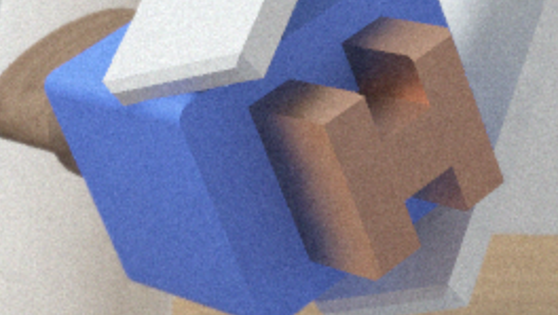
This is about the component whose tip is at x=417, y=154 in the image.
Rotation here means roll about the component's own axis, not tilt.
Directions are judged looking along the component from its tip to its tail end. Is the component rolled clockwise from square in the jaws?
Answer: yes
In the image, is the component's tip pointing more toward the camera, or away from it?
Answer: toward
